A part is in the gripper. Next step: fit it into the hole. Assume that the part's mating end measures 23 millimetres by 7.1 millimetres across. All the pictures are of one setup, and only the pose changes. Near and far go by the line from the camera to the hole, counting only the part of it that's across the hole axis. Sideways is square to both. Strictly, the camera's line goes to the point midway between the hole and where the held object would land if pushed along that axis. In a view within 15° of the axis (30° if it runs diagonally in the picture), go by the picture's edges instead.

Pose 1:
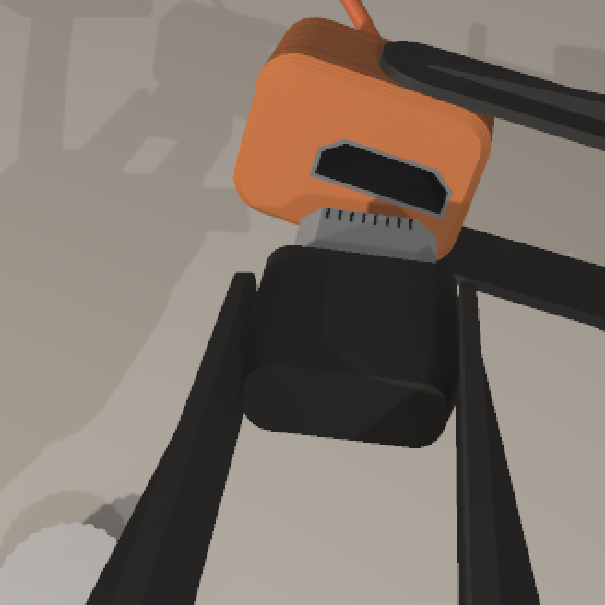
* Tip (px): (368, 231)
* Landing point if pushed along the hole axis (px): (378, 195)
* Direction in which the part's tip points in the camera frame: [0.01, -0.44, 0.90]

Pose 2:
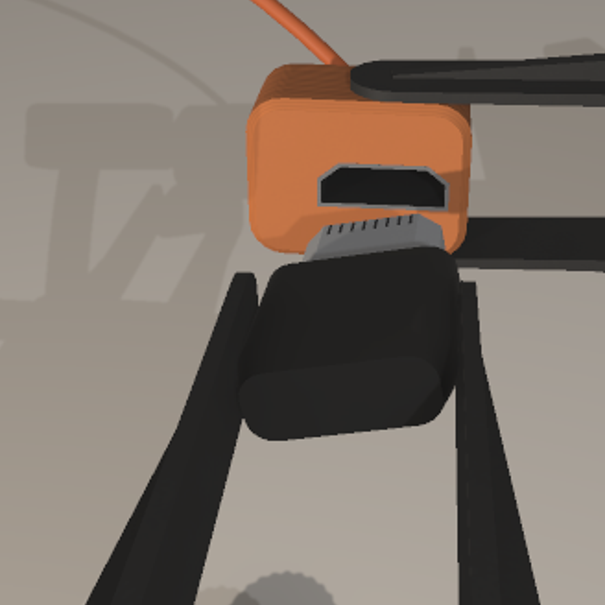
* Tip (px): (375, 238)
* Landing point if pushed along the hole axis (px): (382, 177)
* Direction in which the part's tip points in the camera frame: [0.05, -0.39, 0.92]

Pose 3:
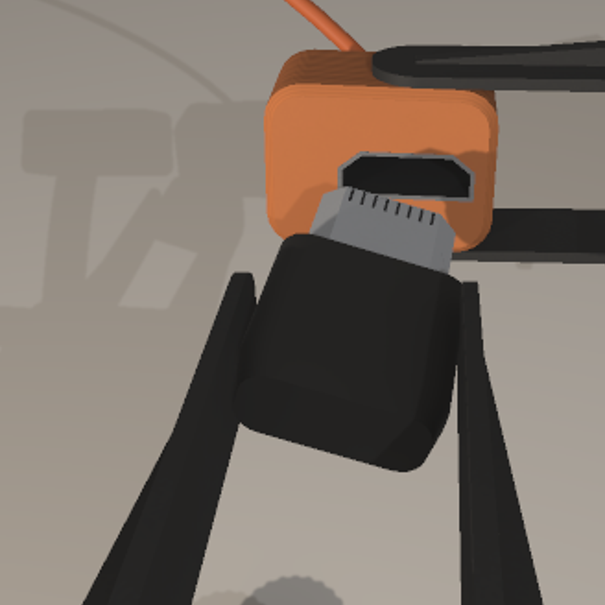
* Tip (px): (389, 215)
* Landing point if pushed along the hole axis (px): (393, 169)
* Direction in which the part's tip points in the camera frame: [0.13, -0.55, 0.83]

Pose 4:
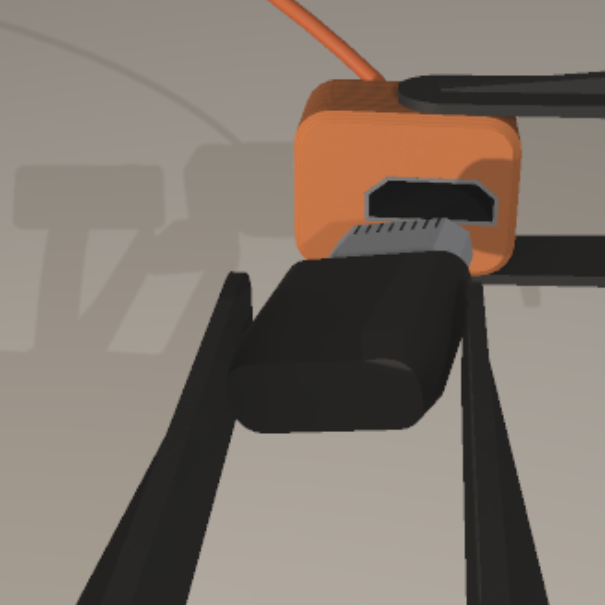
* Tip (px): (403, 240)
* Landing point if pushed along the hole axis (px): (407, 189)
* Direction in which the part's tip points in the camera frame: [0.20, -0.38, 0.90]

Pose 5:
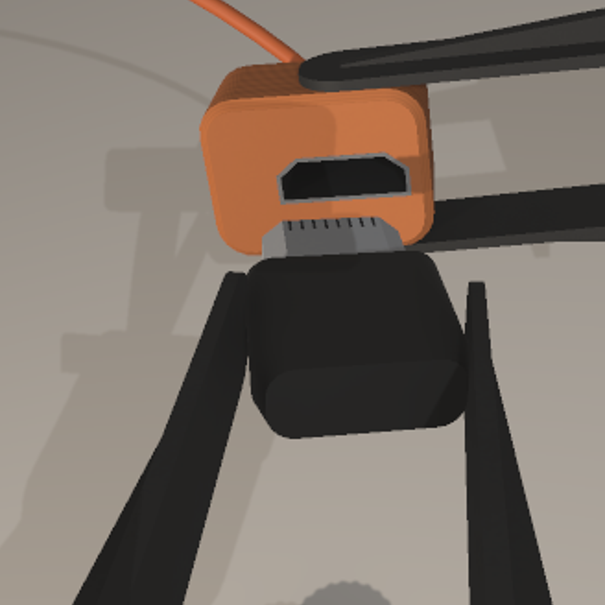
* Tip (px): (330, 237)
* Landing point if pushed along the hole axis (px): (342, 177)
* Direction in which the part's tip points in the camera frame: [-0.18, -0.40, 0.90]

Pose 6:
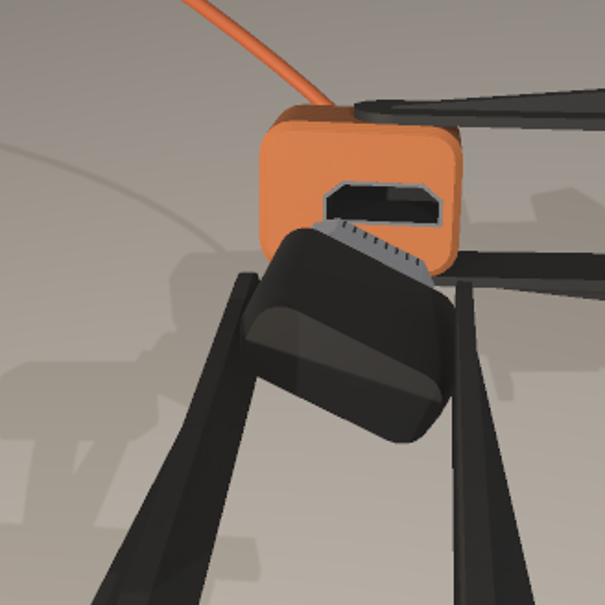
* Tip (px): (372, 256)
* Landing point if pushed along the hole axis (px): (383, 192)
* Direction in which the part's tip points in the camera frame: [0.03, -0.26, 0.96]

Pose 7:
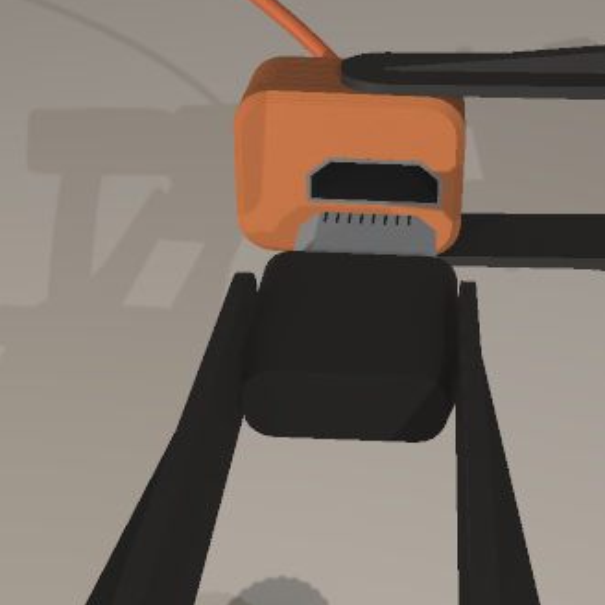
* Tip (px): (368, 231)
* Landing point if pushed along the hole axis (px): (374, 182)
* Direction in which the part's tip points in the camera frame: [0.01, -0.44, 0.90]

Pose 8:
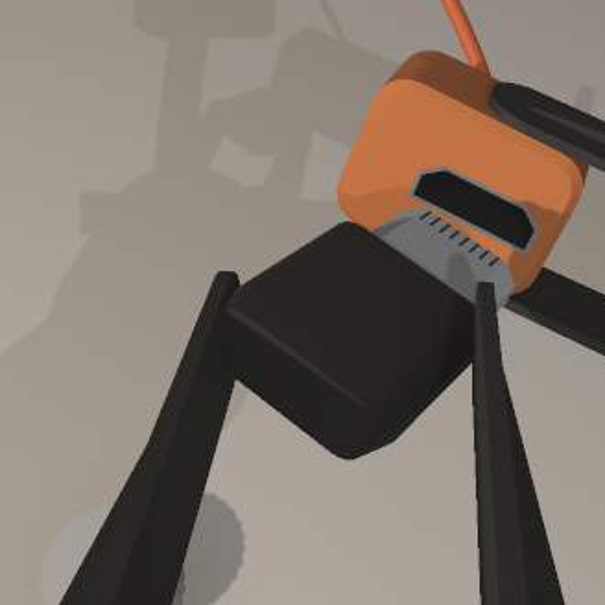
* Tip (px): (457, 249)
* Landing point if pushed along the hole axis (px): (484, 193)
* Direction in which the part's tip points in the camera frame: [0.48, -0.32, 0.81]
